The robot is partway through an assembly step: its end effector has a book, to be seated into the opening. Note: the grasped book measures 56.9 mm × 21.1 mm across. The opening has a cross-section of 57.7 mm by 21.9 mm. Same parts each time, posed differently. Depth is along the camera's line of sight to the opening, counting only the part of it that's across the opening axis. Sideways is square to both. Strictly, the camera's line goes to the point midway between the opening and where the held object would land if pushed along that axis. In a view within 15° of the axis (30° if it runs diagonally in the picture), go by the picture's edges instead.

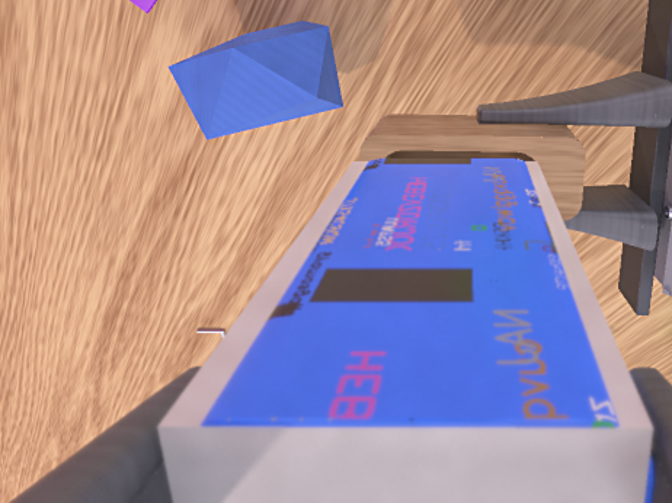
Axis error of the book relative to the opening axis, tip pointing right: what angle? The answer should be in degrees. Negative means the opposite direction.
0

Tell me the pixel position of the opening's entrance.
(459, 180)

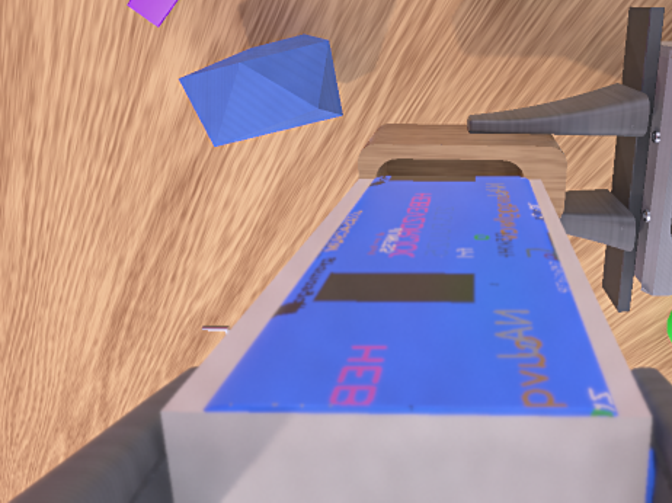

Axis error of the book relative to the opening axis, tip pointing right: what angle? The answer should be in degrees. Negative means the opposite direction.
1

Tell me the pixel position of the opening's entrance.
(450, 186)

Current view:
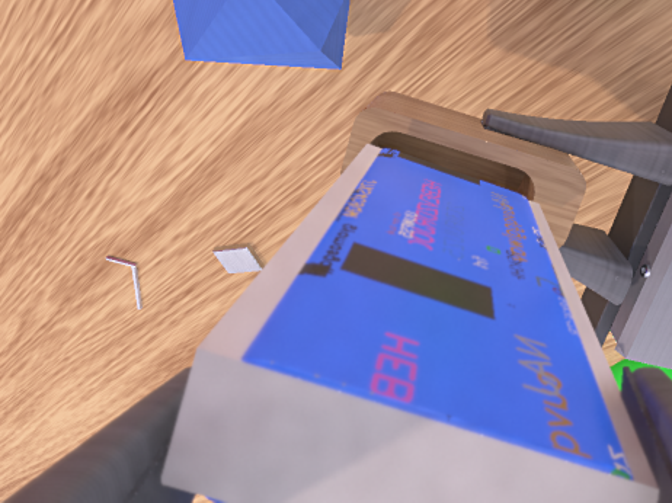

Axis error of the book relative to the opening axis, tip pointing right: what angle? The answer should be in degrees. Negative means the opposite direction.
0

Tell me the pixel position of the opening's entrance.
(449, 180)

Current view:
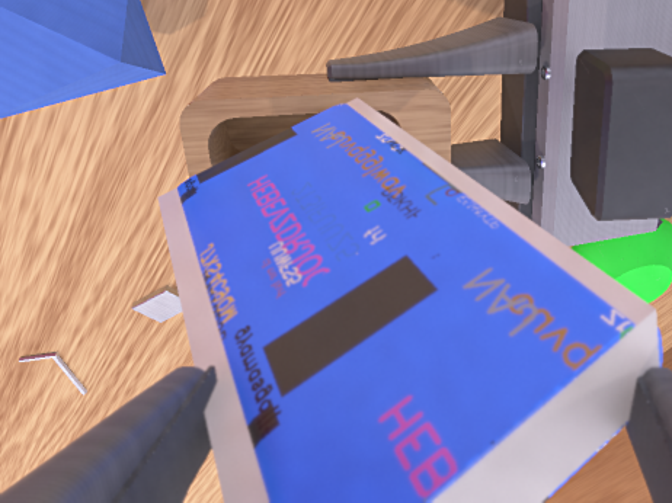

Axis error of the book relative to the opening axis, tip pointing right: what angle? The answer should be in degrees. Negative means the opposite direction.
-20

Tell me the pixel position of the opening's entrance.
(310, 147)

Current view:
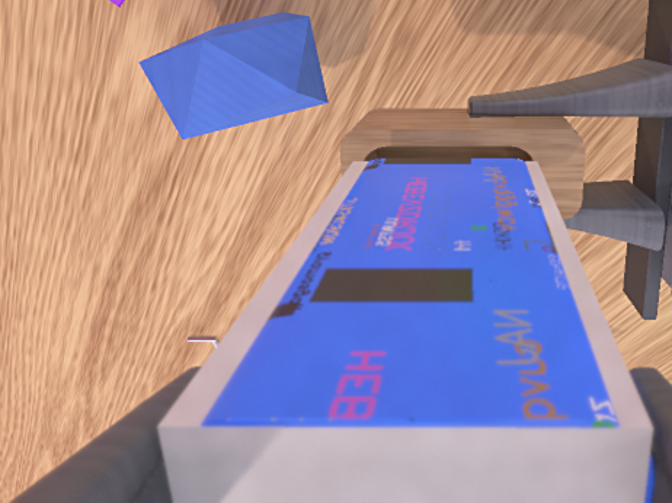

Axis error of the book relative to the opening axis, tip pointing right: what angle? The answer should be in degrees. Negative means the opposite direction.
0

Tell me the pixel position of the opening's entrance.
(448, 178)

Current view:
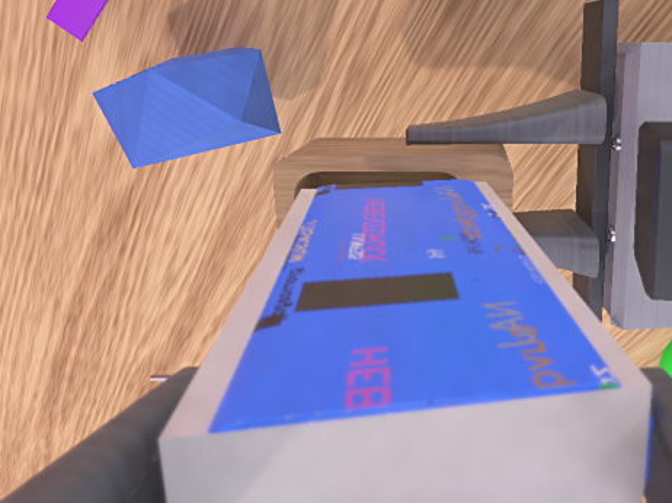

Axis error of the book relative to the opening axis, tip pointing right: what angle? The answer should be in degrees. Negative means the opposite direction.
-8

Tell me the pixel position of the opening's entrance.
(380, 203)

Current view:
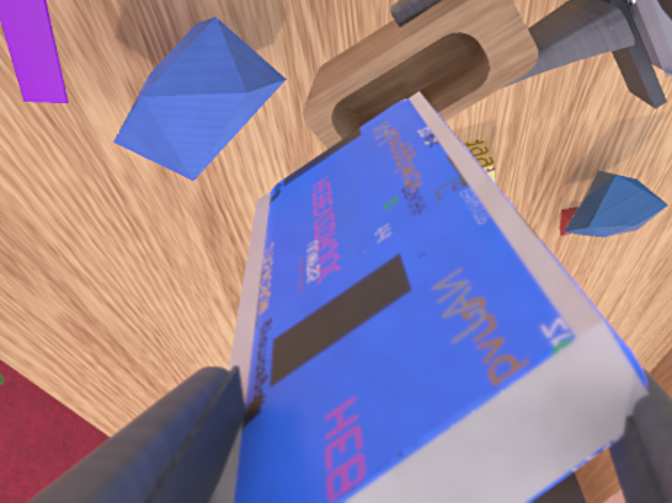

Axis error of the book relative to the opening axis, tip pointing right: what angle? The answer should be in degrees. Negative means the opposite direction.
-9

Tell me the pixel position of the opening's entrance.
(410, 94)

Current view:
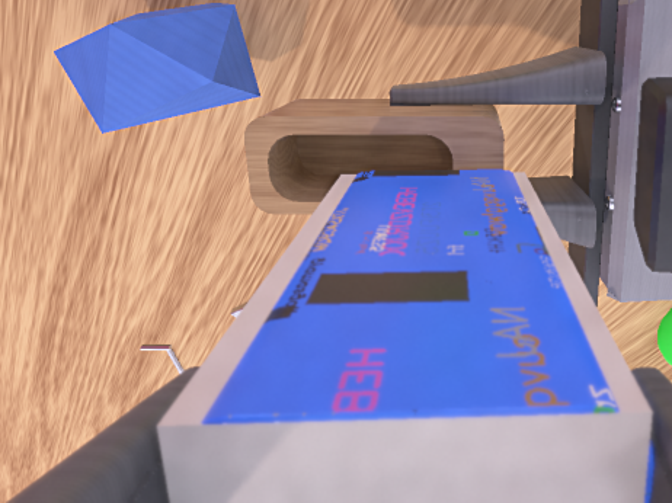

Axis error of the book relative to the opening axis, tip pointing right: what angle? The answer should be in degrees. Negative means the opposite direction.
-2

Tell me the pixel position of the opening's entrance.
(360, 168)
